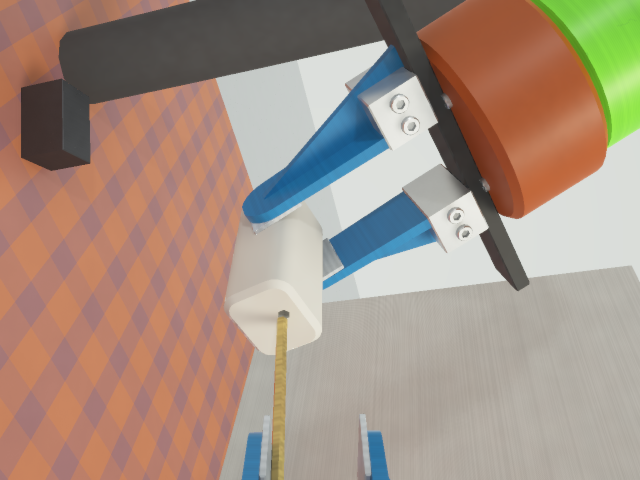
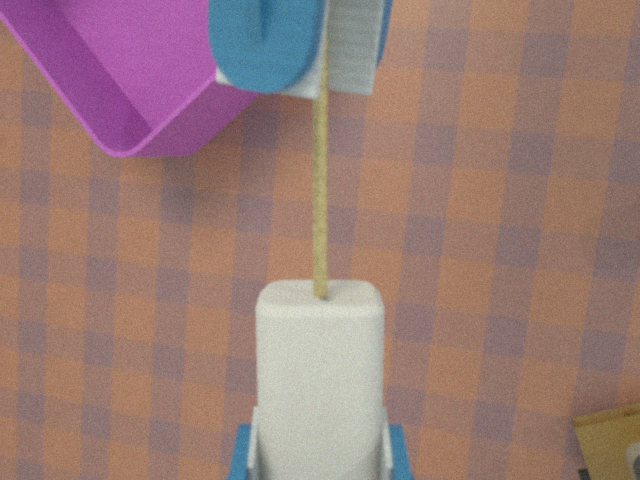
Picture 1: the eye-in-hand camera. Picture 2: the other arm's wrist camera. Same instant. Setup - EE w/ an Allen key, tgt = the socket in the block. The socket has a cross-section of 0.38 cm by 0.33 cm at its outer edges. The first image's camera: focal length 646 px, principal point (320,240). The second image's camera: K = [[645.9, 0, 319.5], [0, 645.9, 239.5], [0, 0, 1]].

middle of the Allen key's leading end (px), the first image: (282,319)
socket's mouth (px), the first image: (283,314)
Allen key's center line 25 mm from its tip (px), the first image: (280,386)
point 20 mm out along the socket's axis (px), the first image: (279,367)
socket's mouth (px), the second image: (327,298)
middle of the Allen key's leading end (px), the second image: (320,295)
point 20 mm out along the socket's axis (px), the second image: (327,205)
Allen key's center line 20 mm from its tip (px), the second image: (320,203)
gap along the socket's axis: 0.2 mm
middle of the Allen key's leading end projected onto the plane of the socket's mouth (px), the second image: (320,296)
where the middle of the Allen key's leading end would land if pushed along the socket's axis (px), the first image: (282,319)
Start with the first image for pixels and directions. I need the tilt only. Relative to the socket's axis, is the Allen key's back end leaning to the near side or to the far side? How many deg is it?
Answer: near side, 1°
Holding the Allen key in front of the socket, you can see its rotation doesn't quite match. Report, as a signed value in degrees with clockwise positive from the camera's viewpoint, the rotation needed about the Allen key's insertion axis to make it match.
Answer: -11 degrees
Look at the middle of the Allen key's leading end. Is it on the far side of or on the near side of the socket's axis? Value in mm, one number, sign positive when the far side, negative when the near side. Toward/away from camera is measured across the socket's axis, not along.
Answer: 2.0
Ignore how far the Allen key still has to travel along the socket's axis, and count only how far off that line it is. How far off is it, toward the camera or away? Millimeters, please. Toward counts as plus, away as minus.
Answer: -2.0 mm
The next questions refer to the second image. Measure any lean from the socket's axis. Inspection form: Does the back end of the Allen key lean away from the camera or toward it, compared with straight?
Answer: The back end leans 2° toward the camera.
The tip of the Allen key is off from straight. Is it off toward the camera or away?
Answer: away
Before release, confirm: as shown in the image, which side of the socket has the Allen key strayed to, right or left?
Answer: Left
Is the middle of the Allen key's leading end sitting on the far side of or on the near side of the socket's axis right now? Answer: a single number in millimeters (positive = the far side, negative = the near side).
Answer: 1.4
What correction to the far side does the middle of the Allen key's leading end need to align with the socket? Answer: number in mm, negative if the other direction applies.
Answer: -1.4
